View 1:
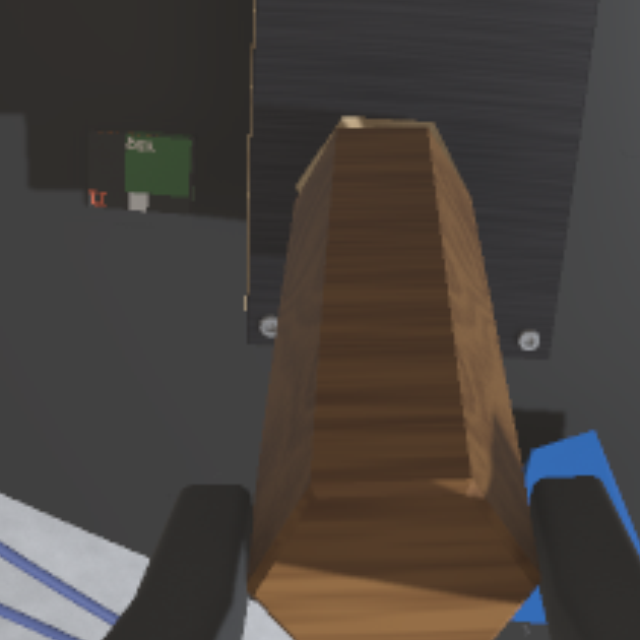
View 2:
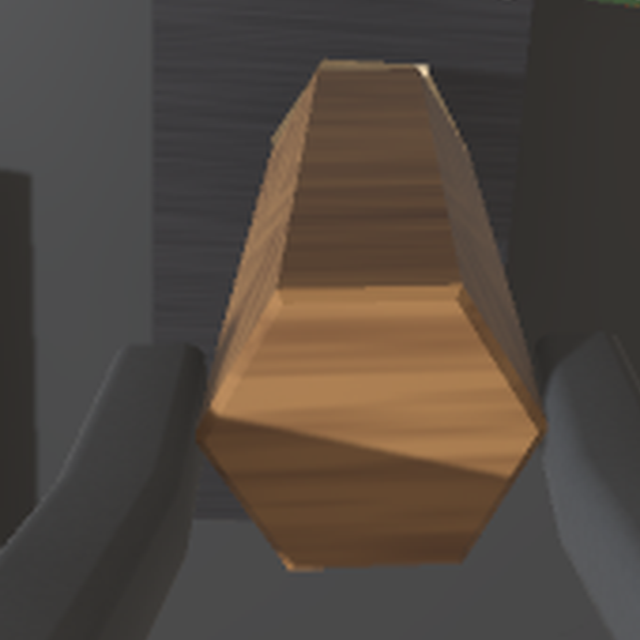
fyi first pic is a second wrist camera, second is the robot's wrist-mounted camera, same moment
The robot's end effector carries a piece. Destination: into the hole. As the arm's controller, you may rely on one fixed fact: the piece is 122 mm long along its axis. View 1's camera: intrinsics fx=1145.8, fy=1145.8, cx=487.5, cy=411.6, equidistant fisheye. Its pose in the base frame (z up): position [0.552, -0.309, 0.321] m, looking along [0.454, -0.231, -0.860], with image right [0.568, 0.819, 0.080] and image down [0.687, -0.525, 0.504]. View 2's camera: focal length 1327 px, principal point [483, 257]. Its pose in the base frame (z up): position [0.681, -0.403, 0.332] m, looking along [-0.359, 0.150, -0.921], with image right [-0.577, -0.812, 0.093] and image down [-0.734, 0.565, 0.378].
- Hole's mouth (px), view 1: [382, 192]
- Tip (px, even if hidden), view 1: [383, 196]
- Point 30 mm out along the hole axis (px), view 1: [382, 244]
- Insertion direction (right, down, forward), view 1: [-0.08, -0.50, 0.86]
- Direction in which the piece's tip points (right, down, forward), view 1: [-0.09, -0.56, 0.83]
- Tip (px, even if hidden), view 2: [370, 152]
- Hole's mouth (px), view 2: [370, 146]
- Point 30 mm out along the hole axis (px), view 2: [372, 198]
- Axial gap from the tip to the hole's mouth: 2.9 mm
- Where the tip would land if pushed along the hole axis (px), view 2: [370, 147]
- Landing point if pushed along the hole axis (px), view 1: [383, 192]
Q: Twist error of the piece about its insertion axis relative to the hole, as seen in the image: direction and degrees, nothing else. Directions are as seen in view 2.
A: counterclockwise 4°
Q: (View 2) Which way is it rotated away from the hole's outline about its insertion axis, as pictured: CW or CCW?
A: CCW
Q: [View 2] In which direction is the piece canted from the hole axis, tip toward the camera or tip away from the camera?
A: Away
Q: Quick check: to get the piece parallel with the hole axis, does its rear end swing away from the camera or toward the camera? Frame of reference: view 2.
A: Away
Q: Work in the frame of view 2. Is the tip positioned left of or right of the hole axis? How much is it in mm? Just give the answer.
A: 0.0 mm
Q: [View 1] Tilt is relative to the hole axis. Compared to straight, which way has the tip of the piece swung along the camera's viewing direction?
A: Toward the camera
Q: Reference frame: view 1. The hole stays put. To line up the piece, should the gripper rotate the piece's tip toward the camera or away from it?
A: Rotate the tip 4° away from the camera.
